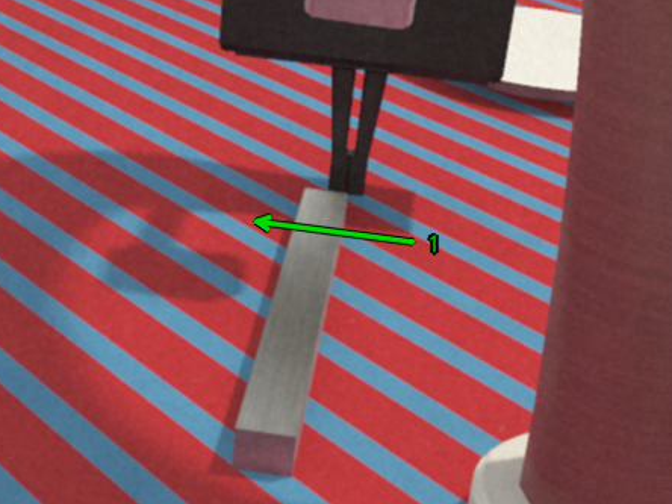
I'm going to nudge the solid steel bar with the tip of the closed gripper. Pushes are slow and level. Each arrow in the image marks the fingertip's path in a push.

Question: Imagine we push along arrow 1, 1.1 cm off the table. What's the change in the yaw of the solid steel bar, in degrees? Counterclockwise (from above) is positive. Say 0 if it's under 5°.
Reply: 21
